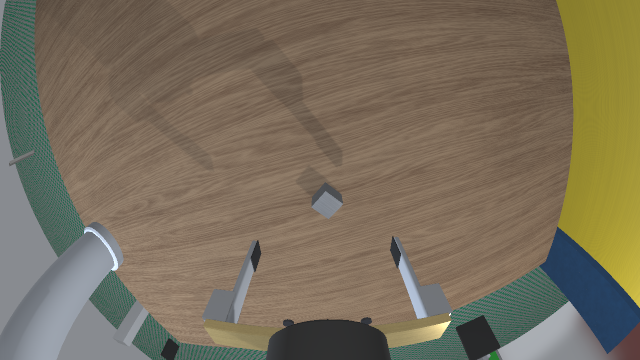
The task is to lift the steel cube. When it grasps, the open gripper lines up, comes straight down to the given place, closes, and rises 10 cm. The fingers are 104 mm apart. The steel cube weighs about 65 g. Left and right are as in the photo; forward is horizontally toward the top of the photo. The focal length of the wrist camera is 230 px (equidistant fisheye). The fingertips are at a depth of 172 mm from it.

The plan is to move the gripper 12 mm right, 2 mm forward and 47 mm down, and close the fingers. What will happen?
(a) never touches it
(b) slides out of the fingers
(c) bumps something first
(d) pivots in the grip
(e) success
b

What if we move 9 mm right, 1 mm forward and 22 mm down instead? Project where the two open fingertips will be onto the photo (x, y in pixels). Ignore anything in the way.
(275, 230) and (394, 226)

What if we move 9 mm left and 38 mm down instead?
(259, 221) and (371, 218)
